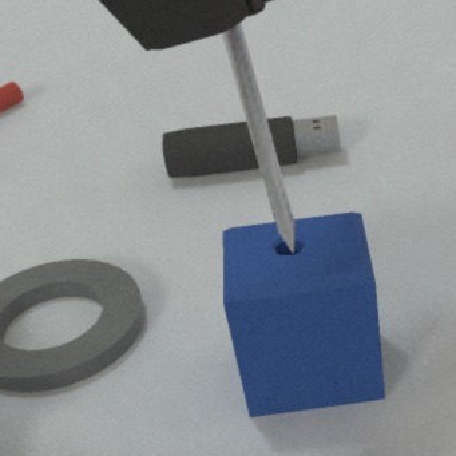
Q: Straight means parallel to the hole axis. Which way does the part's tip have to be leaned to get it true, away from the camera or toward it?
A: Away
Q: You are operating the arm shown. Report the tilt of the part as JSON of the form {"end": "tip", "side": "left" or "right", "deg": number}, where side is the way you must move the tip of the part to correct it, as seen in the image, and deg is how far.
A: {"end": "tip", "side": "left", "deg": 5}
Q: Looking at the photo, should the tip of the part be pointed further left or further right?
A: It should be pointed further left.
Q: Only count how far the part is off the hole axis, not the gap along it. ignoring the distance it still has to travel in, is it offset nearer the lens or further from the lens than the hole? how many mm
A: nearer the lens, 11.3 mm
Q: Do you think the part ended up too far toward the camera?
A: Yes
